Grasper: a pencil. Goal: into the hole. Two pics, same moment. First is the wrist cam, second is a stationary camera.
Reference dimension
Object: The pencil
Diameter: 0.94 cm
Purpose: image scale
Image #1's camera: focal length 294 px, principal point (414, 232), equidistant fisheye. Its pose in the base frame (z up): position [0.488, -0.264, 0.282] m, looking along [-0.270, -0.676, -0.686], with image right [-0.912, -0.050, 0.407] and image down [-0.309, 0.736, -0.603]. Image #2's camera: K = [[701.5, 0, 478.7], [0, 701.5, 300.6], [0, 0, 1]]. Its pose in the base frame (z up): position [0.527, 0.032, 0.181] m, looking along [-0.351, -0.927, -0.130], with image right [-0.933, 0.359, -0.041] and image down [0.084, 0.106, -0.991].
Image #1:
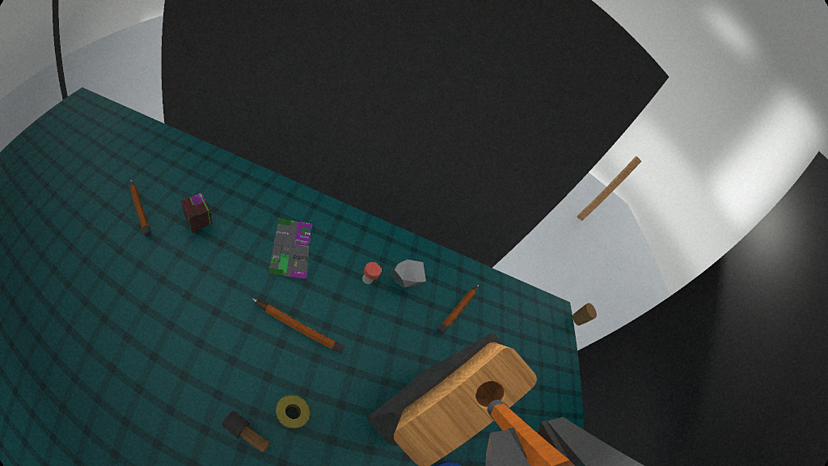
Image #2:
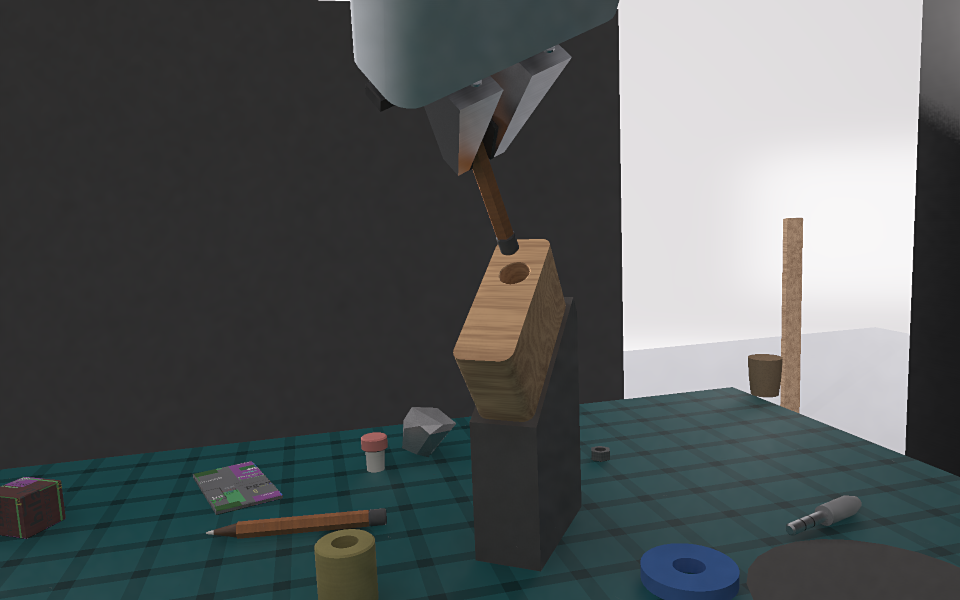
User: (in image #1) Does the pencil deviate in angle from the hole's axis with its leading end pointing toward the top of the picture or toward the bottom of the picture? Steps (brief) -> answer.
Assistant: Leading end at (496, 408)
50 mm back along its center line: (523, 437)
If it were straight, that would be at (523, 445)
The difference has a component of 8.0 px toward the top of the picture
At about 2.46 px/mm, that's 8.0 / 2.46 = 3.3 mm
Its tail end leans asin(3.3 / 50) = 4° that way, so its leading end points toward the bottom of the picture
Answer: down
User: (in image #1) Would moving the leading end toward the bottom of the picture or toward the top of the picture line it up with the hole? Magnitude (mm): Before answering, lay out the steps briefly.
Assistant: Leading end at (496, 408), hole at (490, 395)
Gap along the axis ≈ 16.4 mm
Pushed straight in, it lands at (490, 400)
Its miss has a component of 4.9 px toward the bottom of the picture
Scale that way ≈ 1.65 px/mm
Offset = 4.9 / 1.65 = 3.0 mm
Answer: 3.0 mm up
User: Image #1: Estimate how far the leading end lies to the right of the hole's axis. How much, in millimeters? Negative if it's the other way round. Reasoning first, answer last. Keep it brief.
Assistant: Leading end at (496, 408), hole at (490, 395)
Gap along the axis ≈ 16.4 mm
Pushed straight in, it lands at (490, 400)
Its miss has a component of 0.4 px to the right
Scale that way ≈ 1.76 px/mm
Offset = 0.4 / 1.76 = 0.2 mm
Answer: 0.2
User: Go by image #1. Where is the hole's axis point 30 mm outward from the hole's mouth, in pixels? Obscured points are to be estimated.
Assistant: (501, 410)
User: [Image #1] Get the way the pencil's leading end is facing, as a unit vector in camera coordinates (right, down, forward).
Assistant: [0.07, 0.35, 0.93]
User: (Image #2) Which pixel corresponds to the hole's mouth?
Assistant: (514, 273)
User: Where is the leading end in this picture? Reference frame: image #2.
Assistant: (510, 250)
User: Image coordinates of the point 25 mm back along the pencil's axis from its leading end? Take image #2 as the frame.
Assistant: (496, 209)
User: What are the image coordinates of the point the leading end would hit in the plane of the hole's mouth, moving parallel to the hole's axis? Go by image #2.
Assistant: (518, 275)
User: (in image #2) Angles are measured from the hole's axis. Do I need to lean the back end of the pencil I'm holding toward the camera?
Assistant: Yes.
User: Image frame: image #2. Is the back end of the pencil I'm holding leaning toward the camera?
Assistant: No.
